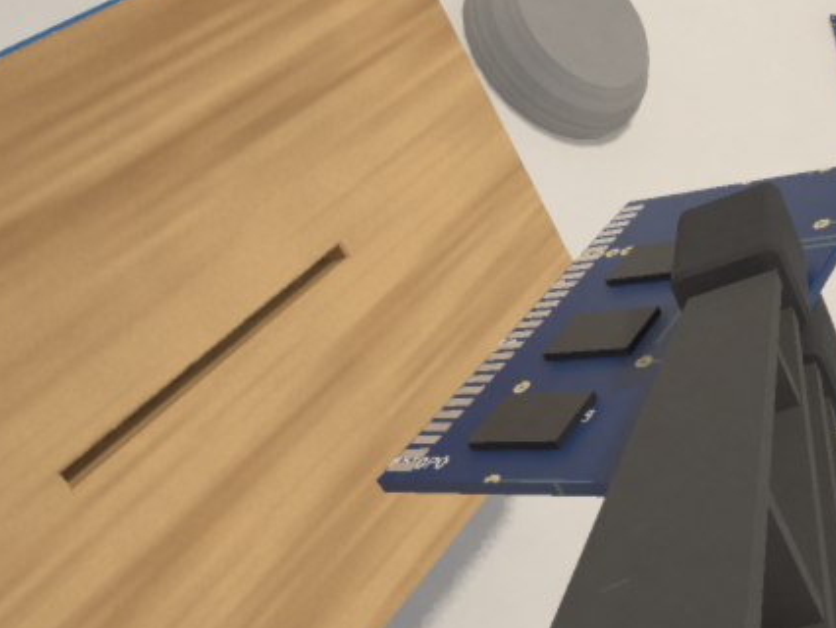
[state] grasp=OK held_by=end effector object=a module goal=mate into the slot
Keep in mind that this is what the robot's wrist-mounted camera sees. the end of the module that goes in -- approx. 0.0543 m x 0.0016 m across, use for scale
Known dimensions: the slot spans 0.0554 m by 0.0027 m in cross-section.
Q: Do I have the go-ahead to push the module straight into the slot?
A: Yes. It's lined up and straight, so push it straight in.
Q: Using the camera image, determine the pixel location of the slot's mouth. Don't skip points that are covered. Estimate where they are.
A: [223, 351]
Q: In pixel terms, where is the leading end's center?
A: [523, 325]
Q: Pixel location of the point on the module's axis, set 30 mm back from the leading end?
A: [740, 304]
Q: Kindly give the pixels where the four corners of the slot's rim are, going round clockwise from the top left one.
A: [61, 473], [340, 243], [348, 257], [74, 489]
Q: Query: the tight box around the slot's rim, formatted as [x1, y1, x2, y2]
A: [61, 243, 348, 489]
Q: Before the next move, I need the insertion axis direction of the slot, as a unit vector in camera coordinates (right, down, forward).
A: [-0.83, 0.09, 0.55]
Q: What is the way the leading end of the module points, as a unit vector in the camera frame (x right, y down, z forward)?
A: [-0.83, 0.09, 0.55]
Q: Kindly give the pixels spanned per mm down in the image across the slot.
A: 6.8
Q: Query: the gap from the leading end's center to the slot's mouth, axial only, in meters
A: 0.060 m
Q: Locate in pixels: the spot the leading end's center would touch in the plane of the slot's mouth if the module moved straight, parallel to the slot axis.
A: [224, 354]
